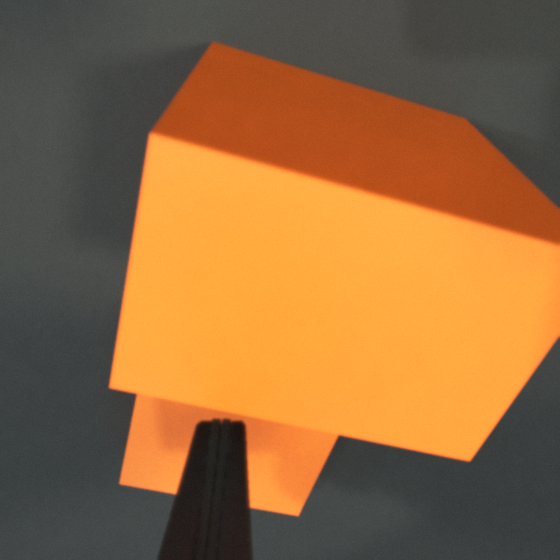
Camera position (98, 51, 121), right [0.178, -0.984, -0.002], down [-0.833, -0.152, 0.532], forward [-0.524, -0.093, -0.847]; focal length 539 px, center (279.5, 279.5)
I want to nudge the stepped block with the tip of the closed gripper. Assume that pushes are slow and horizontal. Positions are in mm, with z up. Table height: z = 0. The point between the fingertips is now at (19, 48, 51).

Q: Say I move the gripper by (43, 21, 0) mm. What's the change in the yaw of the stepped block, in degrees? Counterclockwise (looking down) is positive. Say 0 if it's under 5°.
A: -22
